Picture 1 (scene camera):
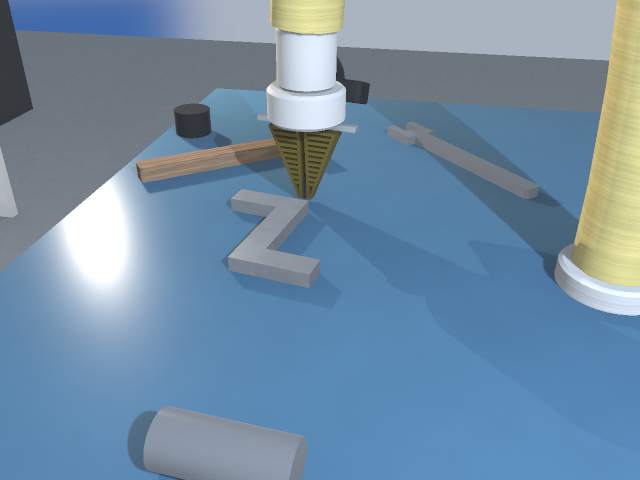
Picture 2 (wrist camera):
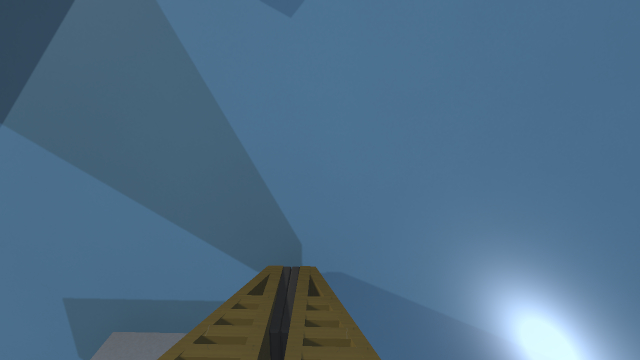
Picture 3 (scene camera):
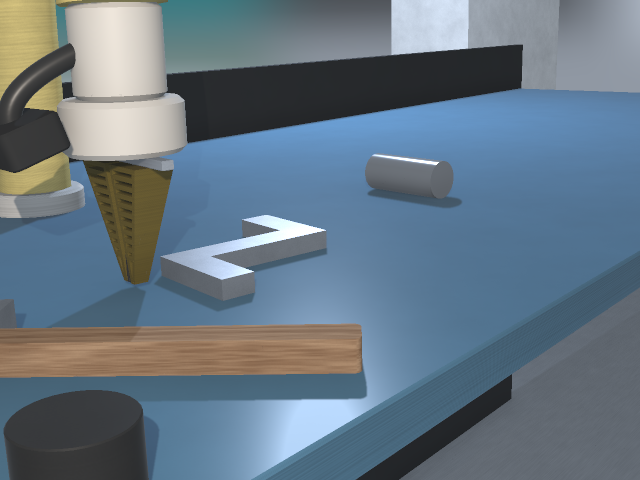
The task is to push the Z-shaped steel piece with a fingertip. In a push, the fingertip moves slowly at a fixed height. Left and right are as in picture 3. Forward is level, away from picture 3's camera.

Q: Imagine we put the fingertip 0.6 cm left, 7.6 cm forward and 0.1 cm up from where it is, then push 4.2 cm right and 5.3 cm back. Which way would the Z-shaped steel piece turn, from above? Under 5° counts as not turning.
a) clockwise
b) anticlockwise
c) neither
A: b
